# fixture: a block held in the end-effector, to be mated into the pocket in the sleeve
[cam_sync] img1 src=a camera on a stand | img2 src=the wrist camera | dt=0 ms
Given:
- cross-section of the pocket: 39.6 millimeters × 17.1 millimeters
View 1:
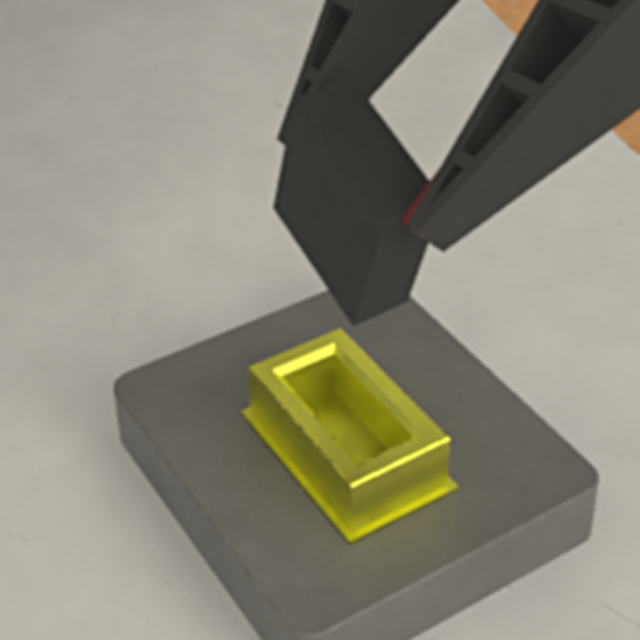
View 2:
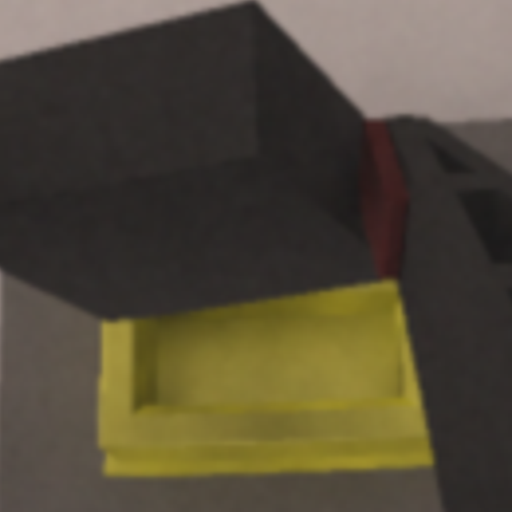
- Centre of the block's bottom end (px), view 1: [339, 254]
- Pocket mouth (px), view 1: [345, 401]
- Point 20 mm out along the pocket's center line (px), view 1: [345, 344]
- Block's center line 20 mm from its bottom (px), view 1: [352, 206]
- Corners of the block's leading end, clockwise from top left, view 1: [272, 208], [326, 186], [407, 302], [352, 327]
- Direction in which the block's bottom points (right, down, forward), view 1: [-0.17, 0.59, 0.79]
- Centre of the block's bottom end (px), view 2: [249, 239]
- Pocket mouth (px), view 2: [272, 345]
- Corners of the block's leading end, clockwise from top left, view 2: [109, 203], [397, 149], [406, 278], [108, 323]
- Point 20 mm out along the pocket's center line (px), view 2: [265, 313]
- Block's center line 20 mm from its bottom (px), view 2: [174, 187]
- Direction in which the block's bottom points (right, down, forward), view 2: [0.46, 0.40, 0.79]
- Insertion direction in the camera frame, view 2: [0.12, 0.43, 0.90]
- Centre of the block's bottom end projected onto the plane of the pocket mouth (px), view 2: [270, 335]
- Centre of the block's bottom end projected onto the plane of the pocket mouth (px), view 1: [341, 404]
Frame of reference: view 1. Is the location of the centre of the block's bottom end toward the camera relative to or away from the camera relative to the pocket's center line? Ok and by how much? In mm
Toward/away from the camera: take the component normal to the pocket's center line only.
Toward, 1.1 mm
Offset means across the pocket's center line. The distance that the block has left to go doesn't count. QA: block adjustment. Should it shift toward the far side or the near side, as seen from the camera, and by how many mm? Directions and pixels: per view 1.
Far side, 1.1 mm
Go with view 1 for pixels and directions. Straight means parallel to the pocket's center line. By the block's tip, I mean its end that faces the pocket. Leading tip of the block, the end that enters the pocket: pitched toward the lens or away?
Away
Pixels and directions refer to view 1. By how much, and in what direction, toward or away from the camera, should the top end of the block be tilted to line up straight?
18° away from the camera
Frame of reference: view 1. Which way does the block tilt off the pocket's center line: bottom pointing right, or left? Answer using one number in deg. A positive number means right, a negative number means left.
-9
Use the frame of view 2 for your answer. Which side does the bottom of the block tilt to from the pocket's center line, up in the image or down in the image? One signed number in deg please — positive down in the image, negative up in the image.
1
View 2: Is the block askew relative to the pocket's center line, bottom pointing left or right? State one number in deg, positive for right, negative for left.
20
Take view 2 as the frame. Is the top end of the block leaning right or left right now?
Left
